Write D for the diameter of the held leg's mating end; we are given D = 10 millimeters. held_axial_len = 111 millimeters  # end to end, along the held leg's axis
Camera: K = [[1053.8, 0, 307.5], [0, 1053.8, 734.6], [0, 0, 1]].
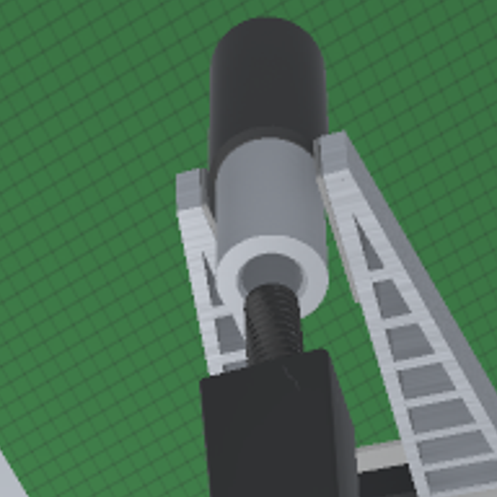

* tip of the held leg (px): x=271, y=304
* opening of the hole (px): x=272, y=282
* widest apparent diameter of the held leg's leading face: 55 px
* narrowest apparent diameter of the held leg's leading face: 43 px
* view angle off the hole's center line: 43°
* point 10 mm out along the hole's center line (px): x=272, y=324
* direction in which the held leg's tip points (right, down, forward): [-0.07, -0.91, 0.41]
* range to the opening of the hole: 20.7 cm
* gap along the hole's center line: 8 mm
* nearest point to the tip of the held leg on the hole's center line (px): x=272, y=317
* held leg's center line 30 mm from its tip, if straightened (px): x=274, y=442
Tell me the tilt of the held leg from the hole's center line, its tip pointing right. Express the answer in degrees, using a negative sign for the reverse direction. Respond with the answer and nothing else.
-3
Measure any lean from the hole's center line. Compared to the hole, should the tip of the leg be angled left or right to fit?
Right.
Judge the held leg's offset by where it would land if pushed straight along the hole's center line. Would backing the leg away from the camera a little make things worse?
No
